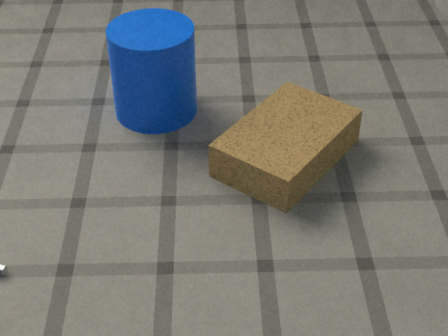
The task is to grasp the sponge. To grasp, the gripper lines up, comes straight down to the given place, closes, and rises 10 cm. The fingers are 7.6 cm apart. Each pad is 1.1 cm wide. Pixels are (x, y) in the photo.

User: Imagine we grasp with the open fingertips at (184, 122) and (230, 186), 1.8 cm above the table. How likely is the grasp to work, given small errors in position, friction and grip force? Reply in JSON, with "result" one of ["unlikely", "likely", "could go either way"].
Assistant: {"result": "unlikely"}
